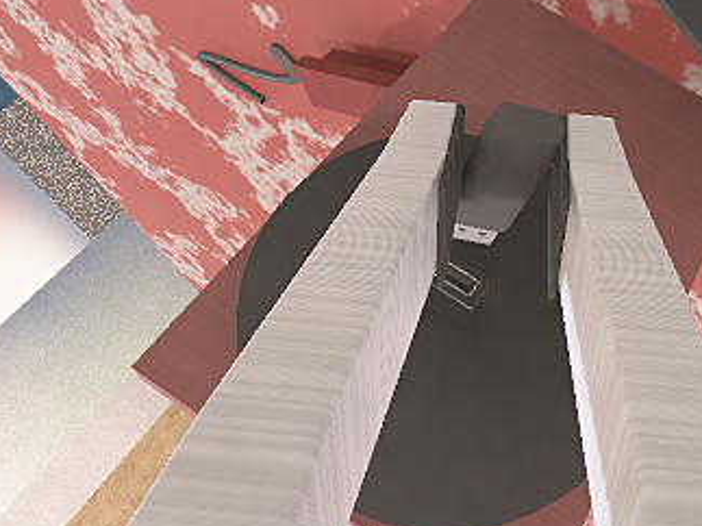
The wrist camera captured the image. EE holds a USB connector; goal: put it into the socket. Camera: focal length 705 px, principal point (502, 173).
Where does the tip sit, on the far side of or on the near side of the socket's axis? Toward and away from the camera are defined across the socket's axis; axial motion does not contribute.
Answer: Near side
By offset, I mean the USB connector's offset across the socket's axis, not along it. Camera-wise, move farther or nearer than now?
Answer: Farther
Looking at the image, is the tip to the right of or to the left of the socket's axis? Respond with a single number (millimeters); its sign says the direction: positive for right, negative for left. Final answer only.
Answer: -0.9
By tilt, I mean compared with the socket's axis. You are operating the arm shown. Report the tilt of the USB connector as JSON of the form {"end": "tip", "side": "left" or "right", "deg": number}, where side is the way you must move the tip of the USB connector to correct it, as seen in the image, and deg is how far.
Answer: {"end": "tip", "side": "right", "deg": 4.4}
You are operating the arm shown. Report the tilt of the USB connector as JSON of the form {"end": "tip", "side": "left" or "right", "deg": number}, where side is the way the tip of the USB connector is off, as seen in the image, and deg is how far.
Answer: {"end": "tip", "side": "left", "deg": 4.4}
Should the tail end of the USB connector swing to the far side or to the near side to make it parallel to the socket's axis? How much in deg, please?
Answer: 1.8 degrees to the far side
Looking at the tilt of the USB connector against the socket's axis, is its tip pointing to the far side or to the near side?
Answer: Far side
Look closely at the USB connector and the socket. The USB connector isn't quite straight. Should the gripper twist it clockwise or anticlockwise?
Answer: clockwise
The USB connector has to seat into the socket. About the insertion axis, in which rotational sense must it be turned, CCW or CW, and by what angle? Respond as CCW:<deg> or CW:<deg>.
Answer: CW:25.1
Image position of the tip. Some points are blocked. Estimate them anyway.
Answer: (468, 232)
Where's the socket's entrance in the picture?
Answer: (455, 277)
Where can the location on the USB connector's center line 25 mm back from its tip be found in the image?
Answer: (492, 189)
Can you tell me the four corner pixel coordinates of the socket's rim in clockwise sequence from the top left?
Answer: (442, 259), (477, 282), (468, 295), (433, 272)
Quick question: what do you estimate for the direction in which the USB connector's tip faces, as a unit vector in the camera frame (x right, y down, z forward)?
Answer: [-0.26, 0.46, 0.85]
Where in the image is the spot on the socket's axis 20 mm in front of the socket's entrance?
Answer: (465, 249)
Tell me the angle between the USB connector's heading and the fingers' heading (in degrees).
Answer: 63.4
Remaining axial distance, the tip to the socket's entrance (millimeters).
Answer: 37.5 mm
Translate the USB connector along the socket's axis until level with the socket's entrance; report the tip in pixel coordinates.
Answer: (449, 287)
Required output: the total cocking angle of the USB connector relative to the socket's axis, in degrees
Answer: 4.7
